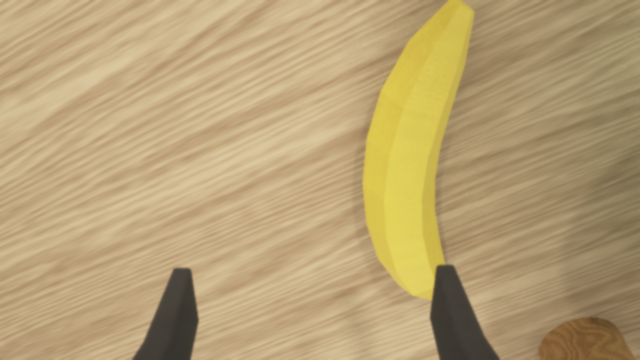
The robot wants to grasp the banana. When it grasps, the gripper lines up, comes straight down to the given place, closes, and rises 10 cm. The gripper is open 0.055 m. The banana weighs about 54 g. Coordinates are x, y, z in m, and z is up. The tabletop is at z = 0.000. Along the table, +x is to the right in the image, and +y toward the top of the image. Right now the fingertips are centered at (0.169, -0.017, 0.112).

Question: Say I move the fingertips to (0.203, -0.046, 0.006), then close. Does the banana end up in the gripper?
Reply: Yes

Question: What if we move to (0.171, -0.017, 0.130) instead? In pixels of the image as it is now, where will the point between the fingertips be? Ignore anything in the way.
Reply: (327, 355)

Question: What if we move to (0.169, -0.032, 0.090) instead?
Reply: (313, 278)

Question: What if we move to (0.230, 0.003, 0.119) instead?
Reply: (607, 245)

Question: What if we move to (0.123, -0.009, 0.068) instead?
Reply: (152, 169)

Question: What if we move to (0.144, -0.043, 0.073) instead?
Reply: (231, 271)
